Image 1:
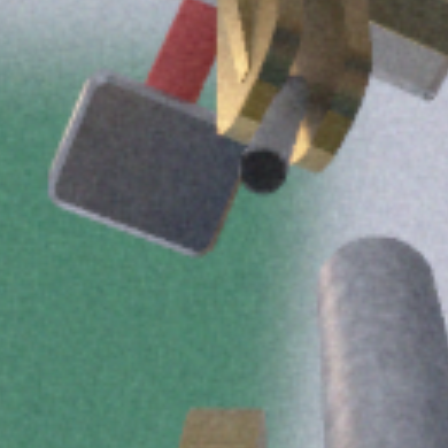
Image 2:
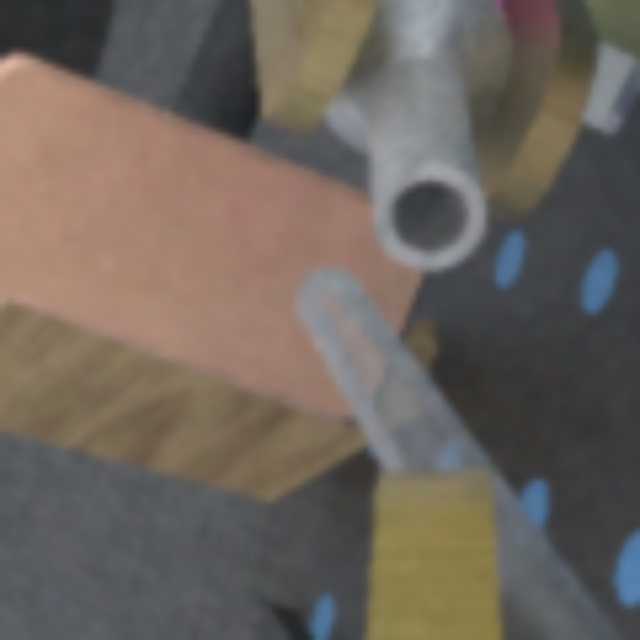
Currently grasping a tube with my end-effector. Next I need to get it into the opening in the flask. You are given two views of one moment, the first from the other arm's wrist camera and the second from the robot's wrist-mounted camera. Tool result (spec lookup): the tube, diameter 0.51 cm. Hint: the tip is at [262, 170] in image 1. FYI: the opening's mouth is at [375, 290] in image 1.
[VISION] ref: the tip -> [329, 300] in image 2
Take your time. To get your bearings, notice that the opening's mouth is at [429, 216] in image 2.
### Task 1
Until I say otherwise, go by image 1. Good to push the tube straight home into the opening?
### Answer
No. Tilt the tube's back end 13.8 degrees toward the camera, pivoting on its tip. Move the tube 9.7 mm right. Then guide it straight in.
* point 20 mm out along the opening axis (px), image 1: [362, 195]
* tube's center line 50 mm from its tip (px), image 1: [284, 116]
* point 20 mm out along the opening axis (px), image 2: [441, 310]
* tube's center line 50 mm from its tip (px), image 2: [464, 511]
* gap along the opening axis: 27.2 mm
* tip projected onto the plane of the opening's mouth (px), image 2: [329, 172]
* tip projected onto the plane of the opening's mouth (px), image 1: [259, 293]
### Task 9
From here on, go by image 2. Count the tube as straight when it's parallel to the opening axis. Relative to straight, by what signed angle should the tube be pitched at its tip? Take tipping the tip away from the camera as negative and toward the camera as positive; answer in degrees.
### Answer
+10.9°
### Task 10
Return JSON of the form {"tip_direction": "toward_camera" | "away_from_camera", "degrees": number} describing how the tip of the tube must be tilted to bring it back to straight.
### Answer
{"tip_direction": "toward_camera", "degrees": 10.9}
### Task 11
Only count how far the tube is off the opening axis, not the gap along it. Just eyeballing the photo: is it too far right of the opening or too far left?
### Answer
It's too far left.
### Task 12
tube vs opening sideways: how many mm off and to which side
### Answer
8.5 mm, left
